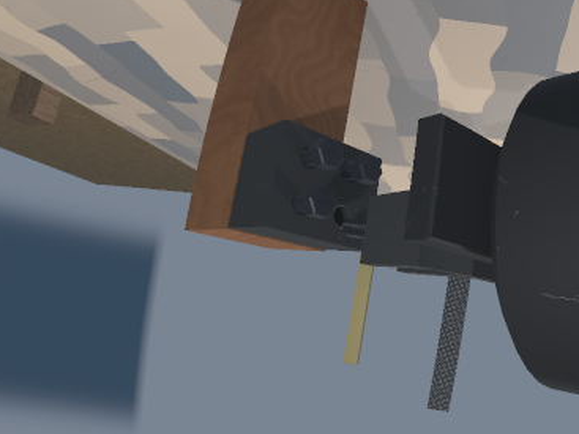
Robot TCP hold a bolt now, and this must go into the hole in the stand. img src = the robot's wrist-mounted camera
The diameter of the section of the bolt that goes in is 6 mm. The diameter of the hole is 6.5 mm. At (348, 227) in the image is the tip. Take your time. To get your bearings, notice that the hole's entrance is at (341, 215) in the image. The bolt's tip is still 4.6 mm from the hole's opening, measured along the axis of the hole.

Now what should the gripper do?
Tilt the bolt's tail end 5.5° toward the top of the picture and 3.8° away from the viewer, pivoting on its tip. Move the bolt 4 mm toward the top of the picture and 1 mm away from the viewer. Then guide it straight in.
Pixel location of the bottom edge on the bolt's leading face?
(348, 236)
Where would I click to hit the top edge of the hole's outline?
(341, 206)
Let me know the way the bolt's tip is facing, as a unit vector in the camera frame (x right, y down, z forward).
[-0.58, -0.13, 0.80]
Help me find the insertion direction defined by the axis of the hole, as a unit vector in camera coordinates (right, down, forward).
[-0.63, -0.03, 0.77]
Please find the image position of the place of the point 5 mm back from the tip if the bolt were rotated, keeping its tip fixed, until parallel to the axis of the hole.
(357, 227)
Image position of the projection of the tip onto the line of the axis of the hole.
(350, 215)
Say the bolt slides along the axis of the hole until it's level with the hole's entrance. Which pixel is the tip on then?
(339, 227)
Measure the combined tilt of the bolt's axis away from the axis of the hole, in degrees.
6.7
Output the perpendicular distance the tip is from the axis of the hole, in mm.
4
